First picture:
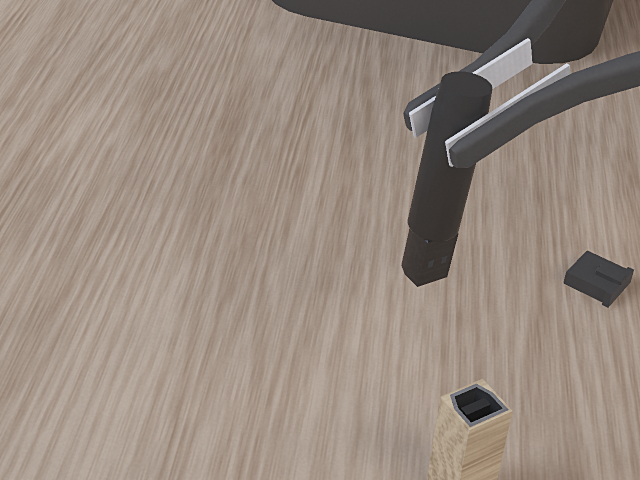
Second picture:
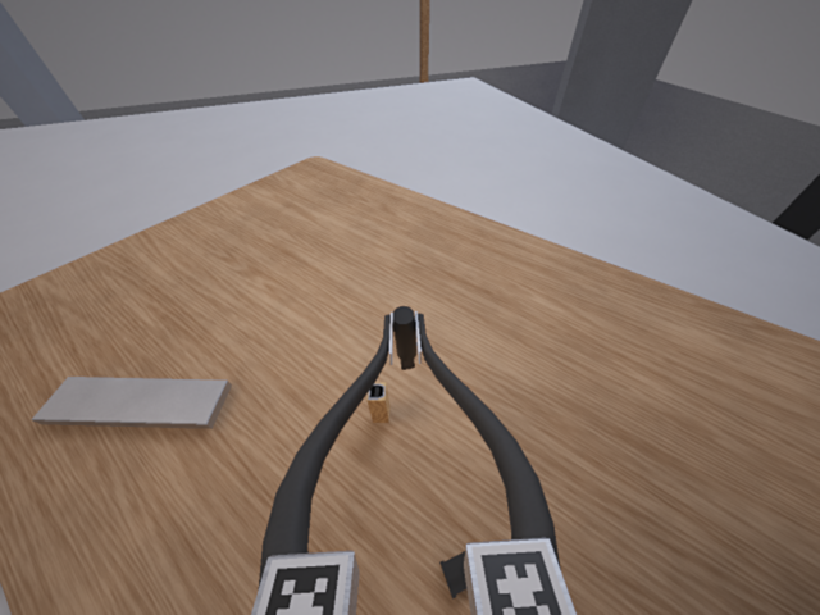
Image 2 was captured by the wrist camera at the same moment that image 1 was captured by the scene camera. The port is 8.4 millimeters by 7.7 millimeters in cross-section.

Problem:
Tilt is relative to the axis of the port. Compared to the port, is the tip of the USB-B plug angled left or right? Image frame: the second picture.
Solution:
Right.

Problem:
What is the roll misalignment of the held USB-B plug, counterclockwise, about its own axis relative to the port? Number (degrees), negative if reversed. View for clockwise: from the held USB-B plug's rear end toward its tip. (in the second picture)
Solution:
3

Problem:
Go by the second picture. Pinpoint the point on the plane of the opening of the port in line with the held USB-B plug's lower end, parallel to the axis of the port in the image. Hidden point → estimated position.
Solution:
(409, 384)

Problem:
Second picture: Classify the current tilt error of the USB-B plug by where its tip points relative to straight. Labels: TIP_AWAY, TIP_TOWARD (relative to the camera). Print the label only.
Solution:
TIP_AWAY

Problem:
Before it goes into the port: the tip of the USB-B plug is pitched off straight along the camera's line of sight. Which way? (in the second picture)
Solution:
Away from the lens

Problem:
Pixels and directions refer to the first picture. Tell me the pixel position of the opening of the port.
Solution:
(476, 403)

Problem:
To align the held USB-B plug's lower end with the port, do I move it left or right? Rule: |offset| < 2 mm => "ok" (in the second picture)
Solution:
left

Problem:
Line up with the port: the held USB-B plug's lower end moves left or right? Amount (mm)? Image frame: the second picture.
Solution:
left, 19.3 mm

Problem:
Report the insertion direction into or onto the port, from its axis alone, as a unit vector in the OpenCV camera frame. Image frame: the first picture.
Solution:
[-0.04, 0.78, 0.63]

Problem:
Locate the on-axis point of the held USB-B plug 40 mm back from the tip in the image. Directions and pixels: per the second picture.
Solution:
(404, 321)

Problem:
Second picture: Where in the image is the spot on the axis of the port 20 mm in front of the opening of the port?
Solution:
(373, 374)

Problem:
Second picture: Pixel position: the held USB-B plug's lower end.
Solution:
(408, 363)

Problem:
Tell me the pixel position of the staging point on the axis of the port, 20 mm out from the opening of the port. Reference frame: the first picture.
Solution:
(489, 336)

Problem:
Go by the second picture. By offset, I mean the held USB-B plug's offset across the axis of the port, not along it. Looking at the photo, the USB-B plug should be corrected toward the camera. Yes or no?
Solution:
Yes

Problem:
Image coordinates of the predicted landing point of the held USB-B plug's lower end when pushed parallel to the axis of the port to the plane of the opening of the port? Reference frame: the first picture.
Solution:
(411, 354)

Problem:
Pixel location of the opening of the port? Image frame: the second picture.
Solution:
(376, 391)

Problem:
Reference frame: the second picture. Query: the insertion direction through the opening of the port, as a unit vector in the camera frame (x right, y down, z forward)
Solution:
[0.00, 0.66, 0.75]

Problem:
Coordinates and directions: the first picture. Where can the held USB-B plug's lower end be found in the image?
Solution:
(421, 272)

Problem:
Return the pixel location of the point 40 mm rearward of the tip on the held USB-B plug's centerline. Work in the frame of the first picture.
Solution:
(461, 108)

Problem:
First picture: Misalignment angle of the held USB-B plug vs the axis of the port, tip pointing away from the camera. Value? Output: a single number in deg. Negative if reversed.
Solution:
-3

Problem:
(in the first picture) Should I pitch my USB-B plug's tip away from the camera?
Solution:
Yes.
